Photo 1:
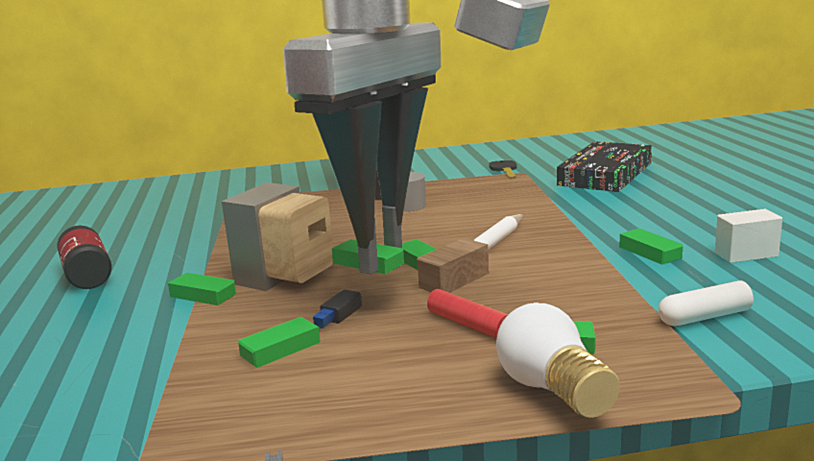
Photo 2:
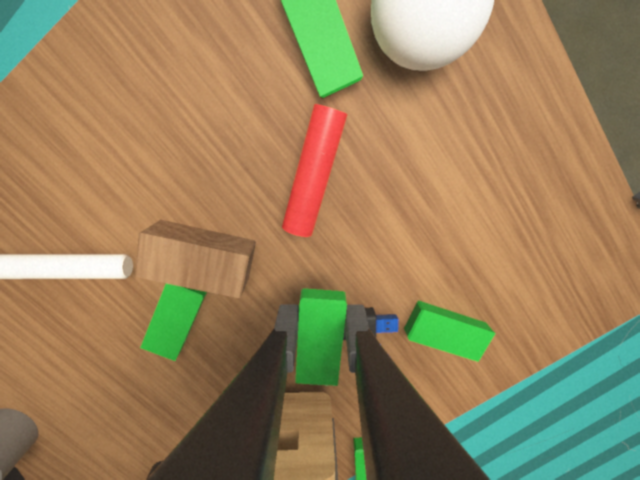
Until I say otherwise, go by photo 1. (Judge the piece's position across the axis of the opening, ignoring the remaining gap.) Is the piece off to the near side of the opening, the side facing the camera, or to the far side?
near
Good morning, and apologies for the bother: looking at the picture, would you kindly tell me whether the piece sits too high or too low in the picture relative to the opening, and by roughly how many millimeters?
Too low, by 12.0 mm
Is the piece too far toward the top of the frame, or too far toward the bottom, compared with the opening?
Too far toward the bottom
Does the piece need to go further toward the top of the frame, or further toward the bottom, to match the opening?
Further toward the top
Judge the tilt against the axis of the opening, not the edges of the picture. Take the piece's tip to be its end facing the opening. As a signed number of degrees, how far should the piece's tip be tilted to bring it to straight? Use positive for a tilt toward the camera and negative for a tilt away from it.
+4°
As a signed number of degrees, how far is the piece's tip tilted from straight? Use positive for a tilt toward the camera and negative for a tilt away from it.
-4°
